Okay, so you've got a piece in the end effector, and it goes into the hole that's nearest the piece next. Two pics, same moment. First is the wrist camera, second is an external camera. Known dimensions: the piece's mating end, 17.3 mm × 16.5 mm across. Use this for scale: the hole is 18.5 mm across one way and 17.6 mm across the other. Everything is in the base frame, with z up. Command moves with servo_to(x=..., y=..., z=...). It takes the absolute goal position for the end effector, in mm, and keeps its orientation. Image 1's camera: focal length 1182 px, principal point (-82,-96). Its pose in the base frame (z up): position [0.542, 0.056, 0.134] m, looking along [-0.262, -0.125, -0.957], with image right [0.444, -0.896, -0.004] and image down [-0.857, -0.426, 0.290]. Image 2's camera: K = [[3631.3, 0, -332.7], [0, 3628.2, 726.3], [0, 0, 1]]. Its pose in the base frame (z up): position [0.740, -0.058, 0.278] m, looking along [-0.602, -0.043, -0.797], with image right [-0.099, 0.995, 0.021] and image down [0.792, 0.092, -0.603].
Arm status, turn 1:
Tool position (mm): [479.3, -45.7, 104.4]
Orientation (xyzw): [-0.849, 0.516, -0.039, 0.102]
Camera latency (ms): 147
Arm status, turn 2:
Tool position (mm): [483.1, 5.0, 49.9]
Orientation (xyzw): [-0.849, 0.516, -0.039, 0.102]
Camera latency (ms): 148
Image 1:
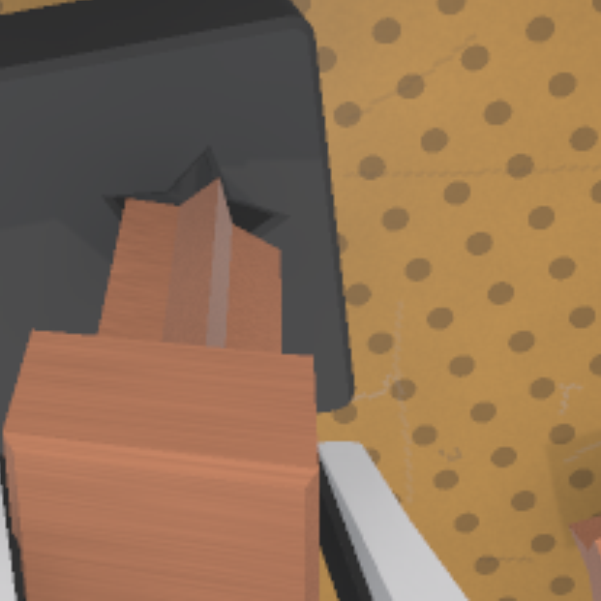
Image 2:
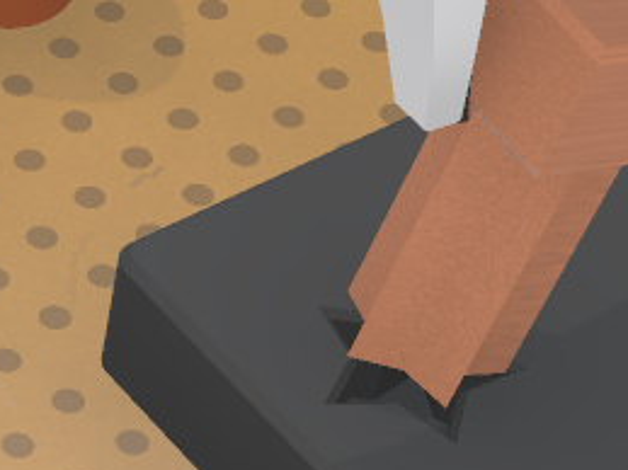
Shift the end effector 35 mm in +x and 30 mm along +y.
servo_to(x=518.1, y=35.0, z=49.9)

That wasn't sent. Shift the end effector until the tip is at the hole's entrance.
servo_to(x=483.1, y=5.0, z=47.7)

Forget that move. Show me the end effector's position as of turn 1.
[479.3, -45.7, 104.4]

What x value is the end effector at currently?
483.1
